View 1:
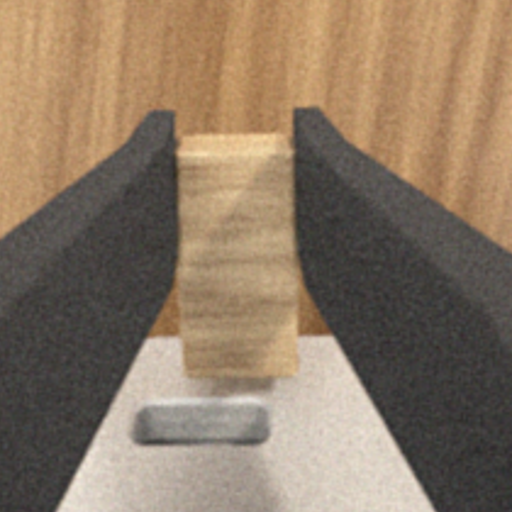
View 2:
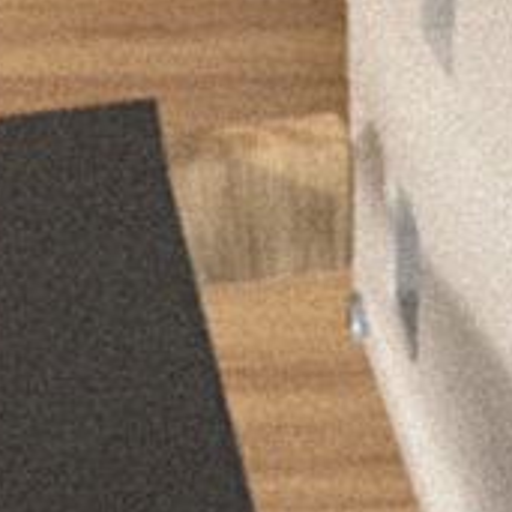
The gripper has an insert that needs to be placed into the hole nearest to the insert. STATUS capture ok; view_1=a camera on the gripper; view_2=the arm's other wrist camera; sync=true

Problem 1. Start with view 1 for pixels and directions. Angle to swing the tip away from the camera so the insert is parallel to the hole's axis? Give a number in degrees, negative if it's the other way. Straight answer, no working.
-0.5

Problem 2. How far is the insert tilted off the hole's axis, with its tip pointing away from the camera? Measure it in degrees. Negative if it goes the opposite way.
0.5

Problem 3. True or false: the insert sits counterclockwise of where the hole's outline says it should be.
True.

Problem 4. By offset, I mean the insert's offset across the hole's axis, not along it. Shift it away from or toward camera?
Toward

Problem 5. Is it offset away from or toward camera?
Away
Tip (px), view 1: (240, 369)
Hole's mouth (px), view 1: (200, 420)
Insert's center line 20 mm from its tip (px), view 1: (237, 259)
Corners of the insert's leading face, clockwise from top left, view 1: (191, 361), (288, 359), (291, 377), (189, 378)
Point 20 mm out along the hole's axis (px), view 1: (193, 307)
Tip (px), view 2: (349, 191)
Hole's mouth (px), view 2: (402, 268)
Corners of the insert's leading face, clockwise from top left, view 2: (343, 121), (354, 144), (354, 259), (344, 233)
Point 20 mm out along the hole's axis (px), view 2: (231, 291)
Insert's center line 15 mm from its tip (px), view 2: (224, 206)
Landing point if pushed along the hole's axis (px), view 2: (385, 186)
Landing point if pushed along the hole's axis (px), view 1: (241, 392)
